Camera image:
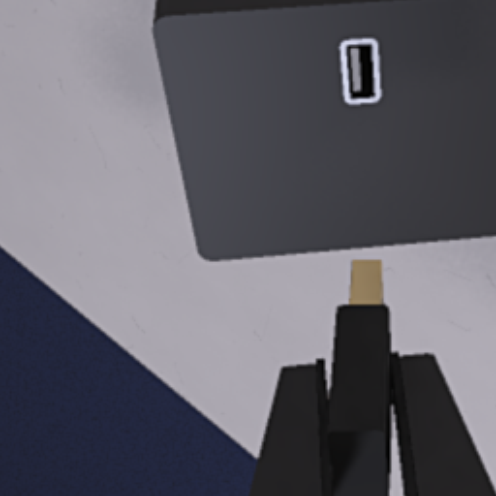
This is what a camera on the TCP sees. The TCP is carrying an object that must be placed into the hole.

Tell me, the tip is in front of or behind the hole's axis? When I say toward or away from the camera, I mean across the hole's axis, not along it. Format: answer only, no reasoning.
In front

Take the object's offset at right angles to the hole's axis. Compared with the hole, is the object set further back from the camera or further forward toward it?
Further forward

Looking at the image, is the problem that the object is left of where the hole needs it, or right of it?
It's left of it.

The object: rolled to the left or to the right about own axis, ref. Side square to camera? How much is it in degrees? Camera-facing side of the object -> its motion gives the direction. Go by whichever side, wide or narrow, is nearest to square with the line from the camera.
Left, 4.6°

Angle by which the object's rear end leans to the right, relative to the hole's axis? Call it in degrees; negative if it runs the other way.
-6.2

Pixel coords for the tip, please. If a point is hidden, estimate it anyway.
x=368, y=287

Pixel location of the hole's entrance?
x=360, y=71

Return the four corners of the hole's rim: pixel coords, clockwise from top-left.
x=345, y=44, x=372, y=42, x=375, y=97, x=349, y=99

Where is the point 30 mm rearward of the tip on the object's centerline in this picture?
x=360, y=445

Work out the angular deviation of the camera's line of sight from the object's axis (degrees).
44.6°

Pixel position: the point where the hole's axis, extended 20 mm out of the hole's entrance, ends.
x=368, y=135

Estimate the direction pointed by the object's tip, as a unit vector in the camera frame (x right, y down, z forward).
[-0.02, -0.67, 0.74]
